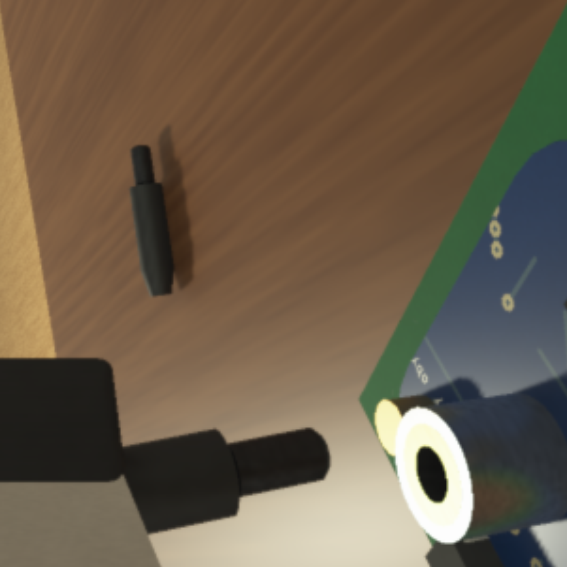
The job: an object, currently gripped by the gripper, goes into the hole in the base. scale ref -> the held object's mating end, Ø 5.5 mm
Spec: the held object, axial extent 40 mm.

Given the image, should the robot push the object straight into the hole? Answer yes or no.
No. Tilt the object's back end 4 degrees toward the viewer, pivoting on its tip. Move the object 4 mm toward the bottom of the picture and 1 mm toward the viewer. Then push it straight in.

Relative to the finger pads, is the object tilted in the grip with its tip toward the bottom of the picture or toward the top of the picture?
up
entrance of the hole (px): [431, 474]
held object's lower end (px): [322, 452]
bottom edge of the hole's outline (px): [439, 504]
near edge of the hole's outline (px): [446, 472]
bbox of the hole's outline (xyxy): [415, 445, 448, 504]
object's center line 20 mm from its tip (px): [139, 489]
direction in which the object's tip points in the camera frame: [0.97, -0.14, 0.19]
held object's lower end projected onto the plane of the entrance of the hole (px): [416, 436]
